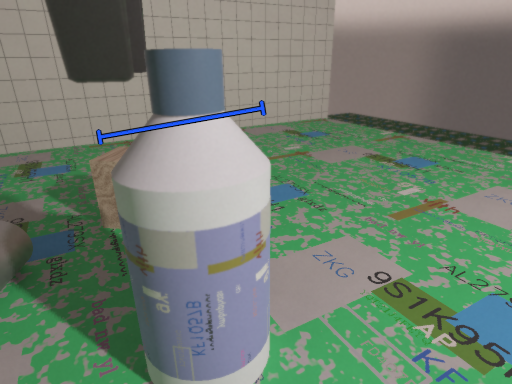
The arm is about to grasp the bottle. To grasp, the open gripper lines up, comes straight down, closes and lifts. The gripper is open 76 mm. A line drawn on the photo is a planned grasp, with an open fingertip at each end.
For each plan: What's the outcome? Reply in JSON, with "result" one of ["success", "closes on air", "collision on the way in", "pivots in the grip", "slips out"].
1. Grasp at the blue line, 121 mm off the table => {"result": "success"}
